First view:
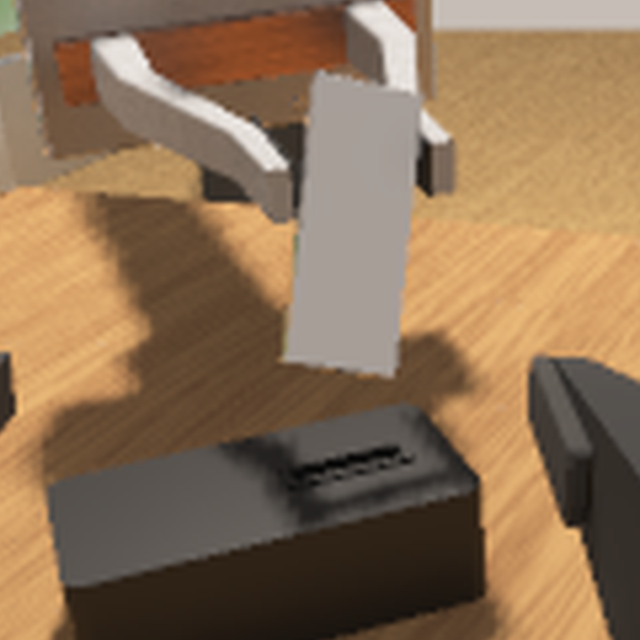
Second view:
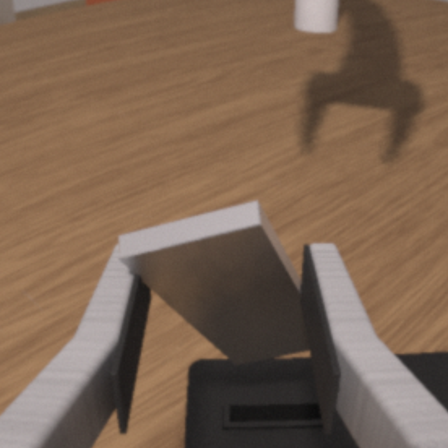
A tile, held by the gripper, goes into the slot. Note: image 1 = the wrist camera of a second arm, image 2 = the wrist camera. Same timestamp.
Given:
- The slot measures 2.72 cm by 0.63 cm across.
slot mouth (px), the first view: (345, 461)
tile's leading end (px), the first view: (338, 370)
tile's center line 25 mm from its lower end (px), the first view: (349, 261)
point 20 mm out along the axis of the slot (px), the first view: (337, 385)
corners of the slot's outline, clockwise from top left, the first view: (286, 468), (395, 443), (404, 454), (293, 480)
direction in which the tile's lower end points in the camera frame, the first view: [-0.10, 0.99, -0.07]
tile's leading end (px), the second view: (281, 348)
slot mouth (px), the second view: (276, 412)
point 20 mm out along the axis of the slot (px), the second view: (281, 364)
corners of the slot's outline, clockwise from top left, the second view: (229, 405), (321, 403), (324, 419), (229, 421)
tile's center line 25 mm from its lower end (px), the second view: (254, 315)
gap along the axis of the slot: 24.4 mm
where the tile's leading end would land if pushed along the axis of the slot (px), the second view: (275, 407)
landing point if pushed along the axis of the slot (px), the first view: (348, 465)
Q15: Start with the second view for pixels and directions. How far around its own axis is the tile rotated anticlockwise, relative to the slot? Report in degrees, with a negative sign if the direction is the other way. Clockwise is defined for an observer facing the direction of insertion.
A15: 0
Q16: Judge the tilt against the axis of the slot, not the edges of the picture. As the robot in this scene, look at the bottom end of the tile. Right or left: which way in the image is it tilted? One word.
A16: right
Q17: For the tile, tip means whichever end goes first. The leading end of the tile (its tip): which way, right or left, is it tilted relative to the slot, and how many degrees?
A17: Right, 15°
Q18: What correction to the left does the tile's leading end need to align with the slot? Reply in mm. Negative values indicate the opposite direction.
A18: -0.3
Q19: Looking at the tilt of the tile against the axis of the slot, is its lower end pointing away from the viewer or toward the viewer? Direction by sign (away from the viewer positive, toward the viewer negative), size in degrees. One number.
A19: 30
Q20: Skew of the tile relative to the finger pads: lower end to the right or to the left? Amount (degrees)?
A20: 19 deg right
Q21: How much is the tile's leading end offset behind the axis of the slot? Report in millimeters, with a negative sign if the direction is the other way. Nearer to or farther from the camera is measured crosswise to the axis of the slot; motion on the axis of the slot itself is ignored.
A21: 1.8
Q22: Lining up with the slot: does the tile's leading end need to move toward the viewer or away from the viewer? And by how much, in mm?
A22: 1.8 mm toward
